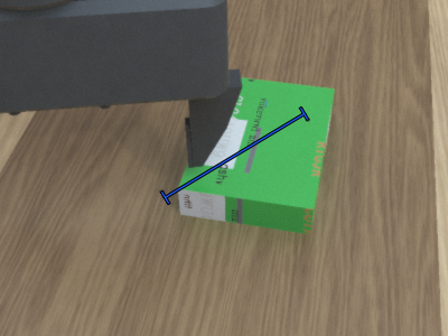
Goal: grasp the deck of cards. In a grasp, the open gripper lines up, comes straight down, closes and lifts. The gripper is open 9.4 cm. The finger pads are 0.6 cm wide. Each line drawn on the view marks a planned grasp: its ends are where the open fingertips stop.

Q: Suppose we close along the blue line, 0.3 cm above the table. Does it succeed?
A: No.
